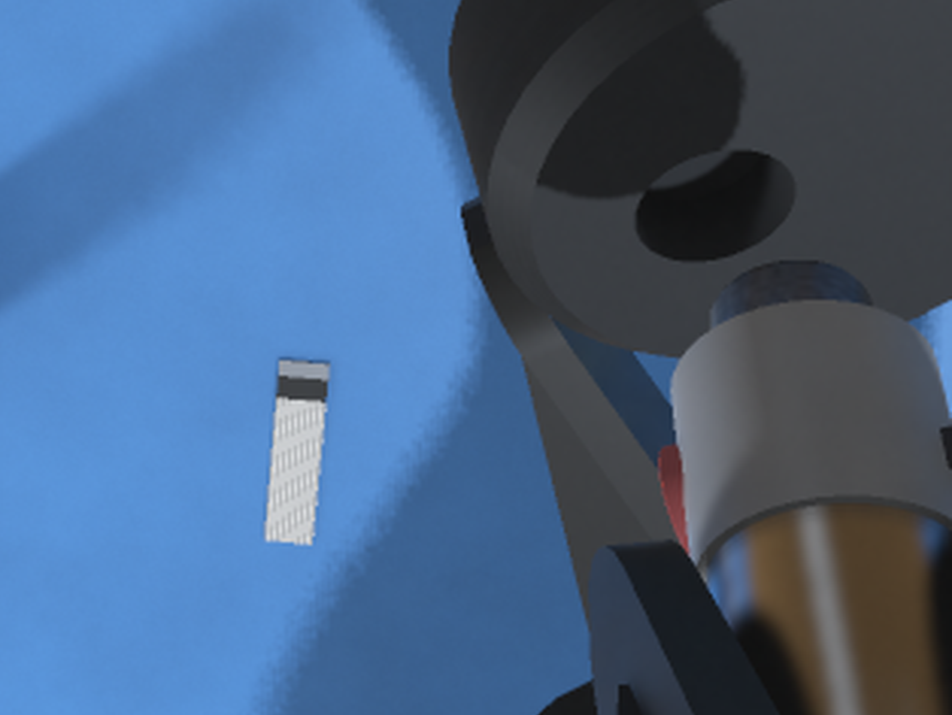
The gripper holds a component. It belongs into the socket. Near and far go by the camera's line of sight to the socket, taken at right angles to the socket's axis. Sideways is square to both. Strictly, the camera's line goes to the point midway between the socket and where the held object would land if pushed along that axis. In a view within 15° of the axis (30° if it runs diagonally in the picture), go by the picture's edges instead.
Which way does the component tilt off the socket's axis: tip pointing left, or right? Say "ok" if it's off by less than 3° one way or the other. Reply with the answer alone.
Right
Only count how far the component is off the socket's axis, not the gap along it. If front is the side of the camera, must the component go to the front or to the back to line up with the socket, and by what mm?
To the back, 3.6 mm.
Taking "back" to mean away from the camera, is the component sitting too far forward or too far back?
too far forward
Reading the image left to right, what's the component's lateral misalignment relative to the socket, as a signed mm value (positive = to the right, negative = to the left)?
+1.8 mm
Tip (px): (789, 309)
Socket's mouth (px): (714, 207)
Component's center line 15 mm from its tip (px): (825, 515)
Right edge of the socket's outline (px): (794, 178)
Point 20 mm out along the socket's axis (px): (810, 449)
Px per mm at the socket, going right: 16.3
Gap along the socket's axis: 12.7 mm
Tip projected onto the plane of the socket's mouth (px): (728, 162)
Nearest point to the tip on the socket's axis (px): (773, 354)
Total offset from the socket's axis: 4.0 mm
